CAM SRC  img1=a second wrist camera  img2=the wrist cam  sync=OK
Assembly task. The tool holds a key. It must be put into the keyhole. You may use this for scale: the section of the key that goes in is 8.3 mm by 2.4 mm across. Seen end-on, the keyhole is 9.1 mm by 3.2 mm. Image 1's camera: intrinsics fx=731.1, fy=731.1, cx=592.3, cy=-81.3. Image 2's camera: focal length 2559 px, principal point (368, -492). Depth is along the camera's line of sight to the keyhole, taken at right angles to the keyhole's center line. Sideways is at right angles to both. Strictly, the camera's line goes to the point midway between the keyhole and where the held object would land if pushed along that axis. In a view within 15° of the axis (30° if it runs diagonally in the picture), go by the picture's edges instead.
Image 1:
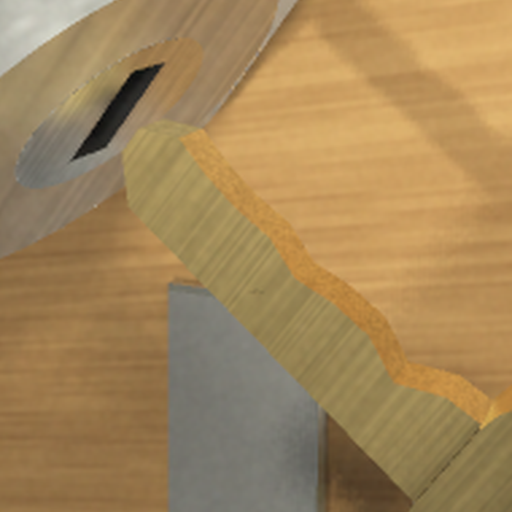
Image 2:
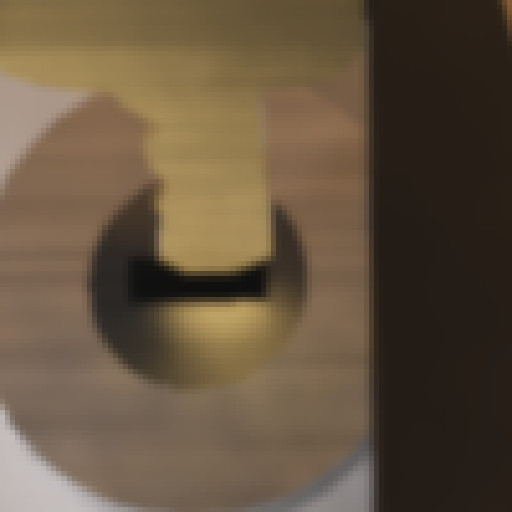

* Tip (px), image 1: (143, 135)
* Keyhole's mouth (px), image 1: (118, 110)
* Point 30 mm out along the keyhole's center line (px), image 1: (407, 396)
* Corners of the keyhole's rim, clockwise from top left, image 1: (131, 70), (165, 61), (105, 147), (68, 162)
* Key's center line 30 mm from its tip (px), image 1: (427, 421)
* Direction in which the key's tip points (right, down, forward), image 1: [-0.76, -0.64, 0.14]
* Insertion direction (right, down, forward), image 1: [-0.77, -0.63, 0.14]
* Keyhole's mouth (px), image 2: (198, 279)
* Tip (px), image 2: (209, 253)
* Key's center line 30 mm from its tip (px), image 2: (182, 79)
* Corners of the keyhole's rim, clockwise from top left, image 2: (128, 256), (268, 253), (267, 302), (127, 305)
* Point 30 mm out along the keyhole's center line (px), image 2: (164, 112)
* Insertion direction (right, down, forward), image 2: [0.01, 0.56, 0.83]
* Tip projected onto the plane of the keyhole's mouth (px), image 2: (211, 264)
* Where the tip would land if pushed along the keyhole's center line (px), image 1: (123, 115)
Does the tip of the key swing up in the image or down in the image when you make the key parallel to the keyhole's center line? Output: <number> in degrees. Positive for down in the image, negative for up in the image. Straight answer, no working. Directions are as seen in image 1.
0
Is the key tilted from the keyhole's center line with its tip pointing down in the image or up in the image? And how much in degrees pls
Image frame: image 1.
0°
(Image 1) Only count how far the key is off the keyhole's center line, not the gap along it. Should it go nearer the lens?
Yes
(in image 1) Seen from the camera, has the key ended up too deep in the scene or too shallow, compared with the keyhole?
Too deep
